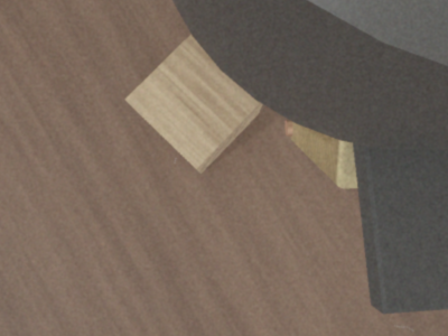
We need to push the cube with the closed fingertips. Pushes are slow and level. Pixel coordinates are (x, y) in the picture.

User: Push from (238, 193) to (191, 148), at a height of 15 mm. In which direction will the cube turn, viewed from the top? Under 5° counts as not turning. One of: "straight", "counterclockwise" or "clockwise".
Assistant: clockwise
